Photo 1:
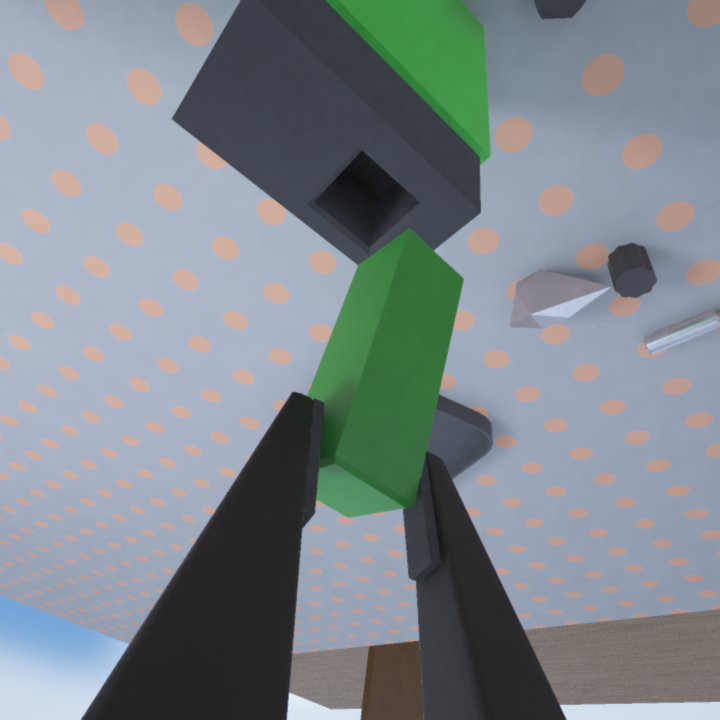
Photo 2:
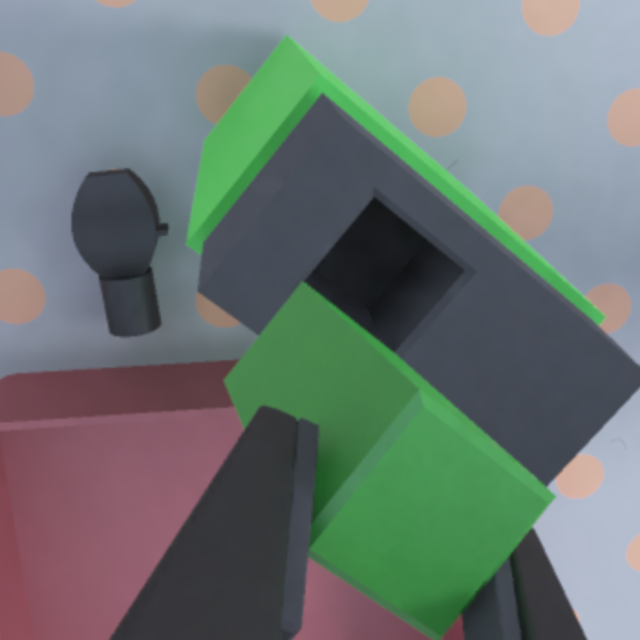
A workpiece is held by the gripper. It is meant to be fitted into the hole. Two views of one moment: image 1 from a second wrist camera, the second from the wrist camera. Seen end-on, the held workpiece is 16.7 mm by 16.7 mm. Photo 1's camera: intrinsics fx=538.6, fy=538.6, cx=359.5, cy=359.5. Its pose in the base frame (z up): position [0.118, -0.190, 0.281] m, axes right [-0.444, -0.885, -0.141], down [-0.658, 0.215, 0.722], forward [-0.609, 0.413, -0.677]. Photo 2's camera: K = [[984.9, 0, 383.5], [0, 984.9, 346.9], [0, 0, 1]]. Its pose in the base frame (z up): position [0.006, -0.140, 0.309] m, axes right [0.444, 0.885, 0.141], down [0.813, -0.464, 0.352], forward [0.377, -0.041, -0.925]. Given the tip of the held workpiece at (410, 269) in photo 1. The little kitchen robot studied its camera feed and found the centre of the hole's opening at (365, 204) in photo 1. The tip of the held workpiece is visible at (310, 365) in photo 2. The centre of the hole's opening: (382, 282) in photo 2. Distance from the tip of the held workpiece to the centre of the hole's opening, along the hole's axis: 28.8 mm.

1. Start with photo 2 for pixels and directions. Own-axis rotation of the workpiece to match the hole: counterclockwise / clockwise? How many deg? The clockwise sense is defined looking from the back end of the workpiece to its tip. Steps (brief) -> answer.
Across its tip, its midline runs from (275, 408) to (344, 322)
Matched to the hole, that would run from (276, 409) to (343, 321)
So it's rolled about 1° clockwise
Answer: counterclockwise, 1°

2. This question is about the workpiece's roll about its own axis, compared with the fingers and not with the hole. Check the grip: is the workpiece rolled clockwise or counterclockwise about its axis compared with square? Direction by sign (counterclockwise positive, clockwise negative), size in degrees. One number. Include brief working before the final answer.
Across its tip, its midline runs from (275, 408) to (344, 322)
Square in the fingers, that would run from (285, 413) to (335, 316)
So it's rolled about 12° clockwise
Answer: -12

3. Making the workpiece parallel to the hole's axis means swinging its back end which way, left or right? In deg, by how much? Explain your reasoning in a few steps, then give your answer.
Tip at (310, 365)
50 mm back along its center line: (419, 507)
If it were straight, that would be at (350, 573)
The difference has a component of 86.0 px right
At about 11.34 px/mm, that's 86.0 / 11.34 = 7.6 mm
Its back end leans asin(7.6 / 50) = 9° that way, so its tip points left
Answer: left, 9°

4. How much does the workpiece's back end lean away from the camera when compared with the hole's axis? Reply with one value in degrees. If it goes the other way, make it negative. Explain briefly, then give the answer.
If it were straight, the workpiece would be seen about 22° from end-on
It's seen about 18° from end-on
Its back end leans 22 - 18 = 4° towards the camera, so its tip points away from the camera
Answer: -4

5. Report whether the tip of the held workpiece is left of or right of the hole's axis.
left

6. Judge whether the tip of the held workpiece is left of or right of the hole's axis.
left
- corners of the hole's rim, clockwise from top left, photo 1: (361, 152), (419, 204), (369, 250), (312, 204)
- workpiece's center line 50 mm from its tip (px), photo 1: (348, 473)
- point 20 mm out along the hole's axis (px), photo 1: (354, 249)
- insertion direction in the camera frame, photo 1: [0.14, -0.72, 0.68]
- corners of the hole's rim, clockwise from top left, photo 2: (375, 197), (466, 272), (389, 362), (296, 293)
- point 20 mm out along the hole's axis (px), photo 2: (401, 323)
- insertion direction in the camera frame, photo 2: [-0.14, -0.35, 0.93]
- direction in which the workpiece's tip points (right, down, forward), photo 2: [-0.26, -0.23, 0.94]
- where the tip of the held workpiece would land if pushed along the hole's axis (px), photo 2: (297, 300)
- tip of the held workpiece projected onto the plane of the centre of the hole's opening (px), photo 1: (419, 200)

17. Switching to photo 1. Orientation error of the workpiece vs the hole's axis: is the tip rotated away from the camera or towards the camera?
towards

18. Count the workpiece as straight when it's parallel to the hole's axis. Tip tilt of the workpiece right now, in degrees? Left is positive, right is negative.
-6°

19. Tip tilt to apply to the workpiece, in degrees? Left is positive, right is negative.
+6°
